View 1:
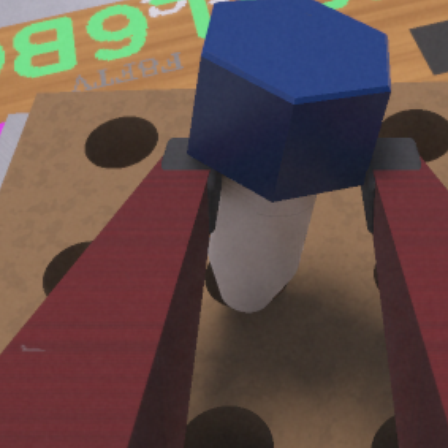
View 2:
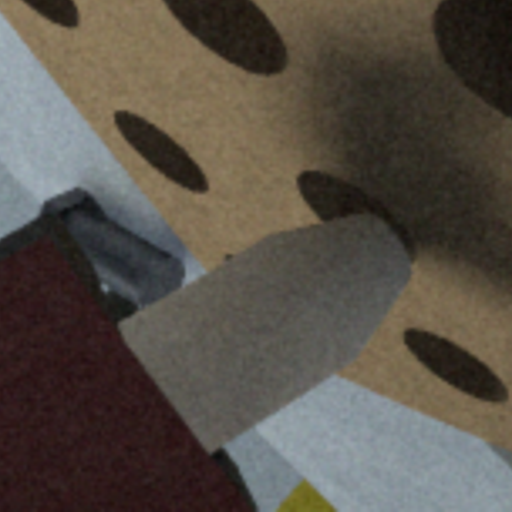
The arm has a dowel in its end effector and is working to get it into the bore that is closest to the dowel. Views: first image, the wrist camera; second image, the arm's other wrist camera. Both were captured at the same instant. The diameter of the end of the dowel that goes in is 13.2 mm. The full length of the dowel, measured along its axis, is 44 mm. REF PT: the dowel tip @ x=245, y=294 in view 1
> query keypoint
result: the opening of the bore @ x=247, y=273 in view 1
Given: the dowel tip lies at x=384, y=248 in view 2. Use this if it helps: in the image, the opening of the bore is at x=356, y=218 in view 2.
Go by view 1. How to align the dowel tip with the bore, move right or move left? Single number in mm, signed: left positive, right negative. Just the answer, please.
-1

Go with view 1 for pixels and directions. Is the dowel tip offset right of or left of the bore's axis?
Left

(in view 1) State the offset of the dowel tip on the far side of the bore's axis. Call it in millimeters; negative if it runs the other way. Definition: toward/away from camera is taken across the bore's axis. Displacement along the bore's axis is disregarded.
-5

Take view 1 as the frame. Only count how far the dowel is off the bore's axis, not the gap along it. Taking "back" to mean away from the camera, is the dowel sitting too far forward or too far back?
too far forward

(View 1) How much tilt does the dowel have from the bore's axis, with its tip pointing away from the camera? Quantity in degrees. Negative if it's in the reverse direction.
-5

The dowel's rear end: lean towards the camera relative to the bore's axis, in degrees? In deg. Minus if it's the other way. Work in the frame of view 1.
-5
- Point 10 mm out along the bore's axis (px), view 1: x=238, y=231
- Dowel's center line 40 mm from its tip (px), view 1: x=294, y=67
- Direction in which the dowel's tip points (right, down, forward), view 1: [-0.18, 0.77, 0.61]
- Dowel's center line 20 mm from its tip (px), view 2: x=183, y=377
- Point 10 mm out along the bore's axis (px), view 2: x=285, y=305
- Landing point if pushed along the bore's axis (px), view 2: x=399, y=229
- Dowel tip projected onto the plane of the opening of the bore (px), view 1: x=247, y=302

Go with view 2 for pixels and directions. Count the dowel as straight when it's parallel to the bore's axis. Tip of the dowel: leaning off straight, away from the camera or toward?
Away

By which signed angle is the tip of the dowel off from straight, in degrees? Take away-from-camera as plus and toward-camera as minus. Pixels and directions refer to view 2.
+5°

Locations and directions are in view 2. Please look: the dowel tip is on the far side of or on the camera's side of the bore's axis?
Camera's side
